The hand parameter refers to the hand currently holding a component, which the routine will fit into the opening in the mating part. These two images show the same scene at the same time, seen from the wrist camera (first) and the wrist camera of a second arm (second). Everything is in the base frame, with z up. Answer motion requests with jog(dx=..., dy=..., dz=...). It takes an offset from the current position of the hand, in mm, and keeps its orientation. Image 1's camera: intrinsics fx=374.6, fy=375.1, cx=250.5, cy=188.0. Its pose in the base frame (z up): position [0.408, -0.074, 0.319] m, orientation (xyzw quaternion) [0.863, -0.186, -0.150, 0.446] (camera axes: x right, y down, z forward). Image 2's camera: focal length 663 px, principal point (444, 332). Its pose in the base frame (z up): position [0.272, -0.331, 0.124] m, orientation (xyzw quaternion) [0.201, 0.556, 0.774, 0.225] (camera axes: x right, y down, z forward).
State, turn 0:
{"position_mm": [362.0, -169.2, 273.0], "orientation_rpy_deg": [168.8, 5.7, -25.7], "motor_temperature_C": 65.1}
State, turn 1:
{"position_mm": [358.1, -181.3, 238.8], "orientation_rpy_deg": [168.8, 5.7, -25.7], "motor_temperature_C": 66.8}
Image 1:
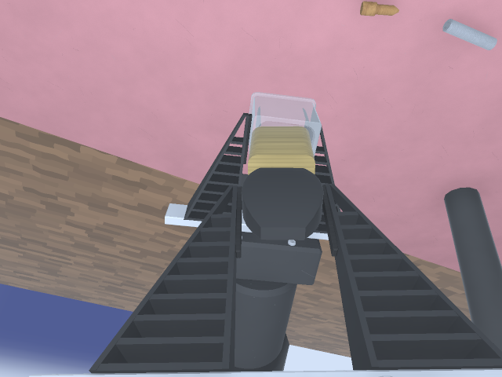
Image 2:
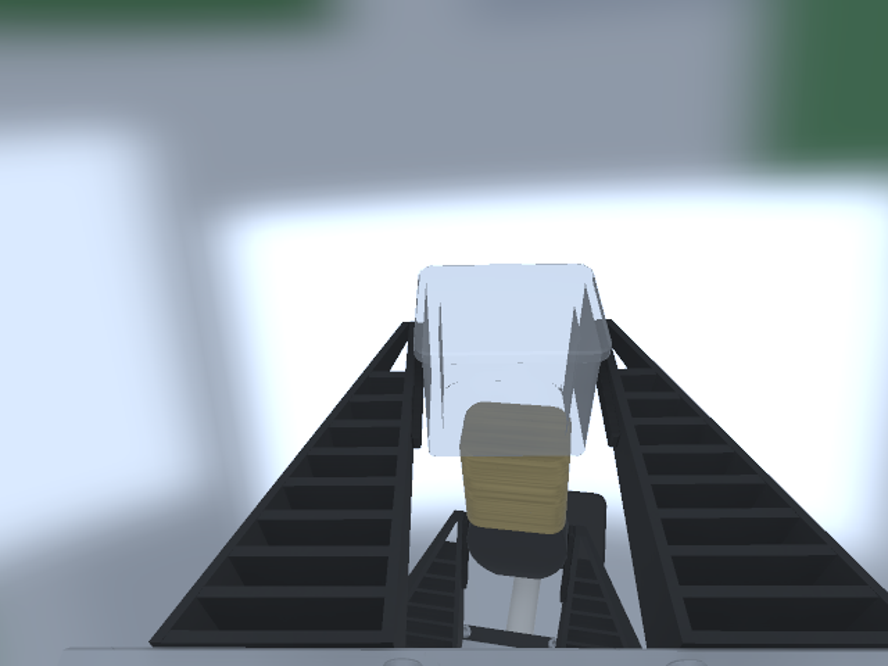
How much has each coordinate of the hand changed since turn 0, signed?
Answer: [-3.9, -12.1, -34.2]
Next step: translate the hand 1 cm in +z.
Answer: jog(dx=0.0, dy=0.0, dz=10.0)
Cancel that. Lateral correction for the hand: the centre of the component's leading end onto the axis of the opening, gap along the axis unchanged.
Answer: jog(dx=0.8, dy=-5.4, dz=1.7)
